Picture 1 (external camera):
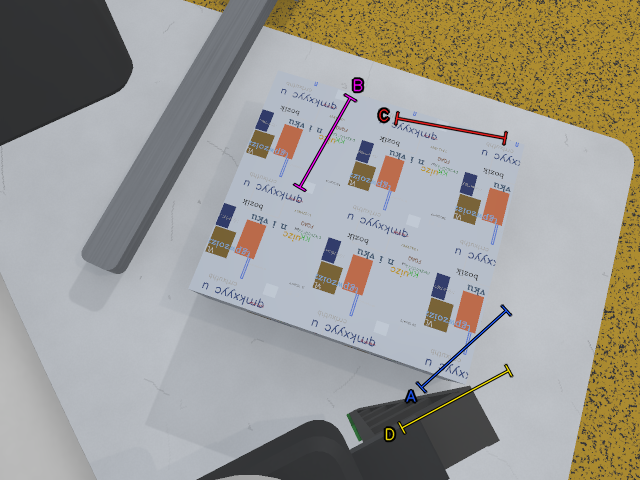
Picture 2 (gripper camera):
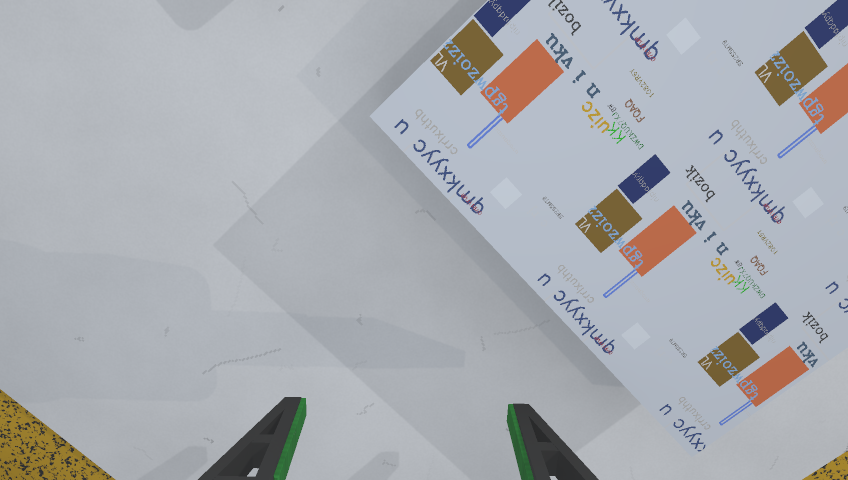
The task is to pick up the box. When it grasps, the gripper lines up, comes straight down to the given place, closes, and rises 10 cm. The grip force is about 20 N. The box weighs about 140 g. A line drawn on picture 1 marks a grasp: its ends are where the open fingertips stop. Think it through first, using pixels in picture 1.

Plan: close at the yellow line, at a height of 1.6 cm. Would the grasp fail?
Open fingertips: (401, 427) and (508, 370)
Way in: clear.
Between the pads: nothing. They close 0.5 cm to the side of it.
Answer: Yes
